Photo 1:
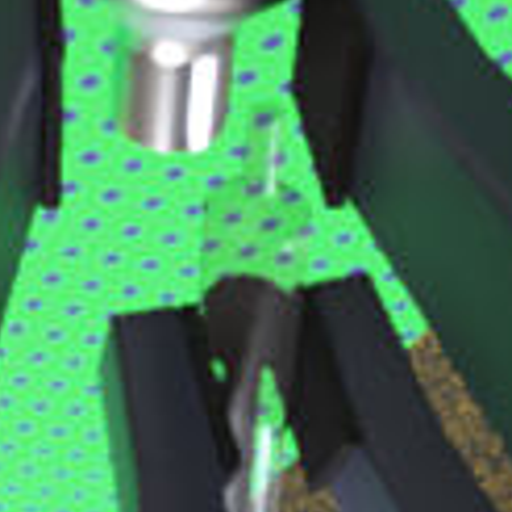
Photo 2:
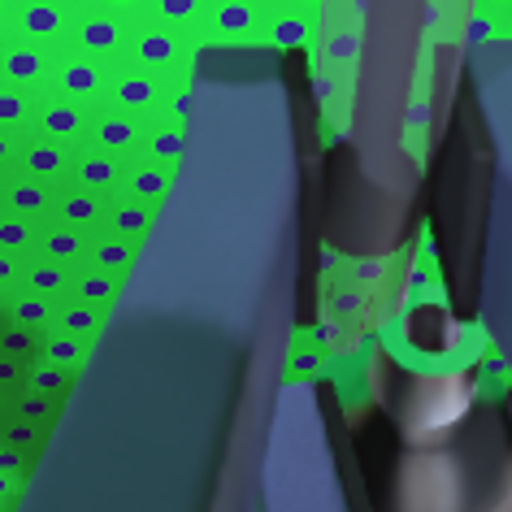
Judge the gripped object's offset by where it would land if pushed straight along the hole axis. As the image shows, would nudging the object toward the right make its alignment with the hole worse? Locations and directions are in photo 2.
No
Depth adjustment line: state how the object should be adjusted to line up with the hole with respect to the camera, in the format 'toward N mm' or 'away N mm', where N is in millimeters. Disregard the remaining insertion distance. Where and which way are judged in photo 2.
away 4.8 mm
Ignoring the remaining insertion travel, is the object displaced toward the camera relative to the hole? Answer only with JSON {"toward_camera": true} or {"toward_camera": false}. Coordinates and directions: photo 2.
{"toward_camera": true}
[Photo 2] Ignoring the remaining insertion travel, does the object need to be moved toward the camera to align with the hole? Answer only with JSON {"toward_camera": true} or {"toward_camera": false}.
{"toward_camera": false}
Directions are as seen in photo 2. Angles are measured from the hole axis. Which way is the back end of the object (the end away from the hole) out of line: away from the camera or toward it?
Toward it
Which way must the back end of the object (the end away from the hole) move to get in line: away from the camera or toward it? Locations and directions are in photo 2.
Away from the camera
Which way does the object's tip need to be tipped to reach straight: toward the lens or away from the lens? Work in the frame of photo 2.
Toward the lens, by 5°.
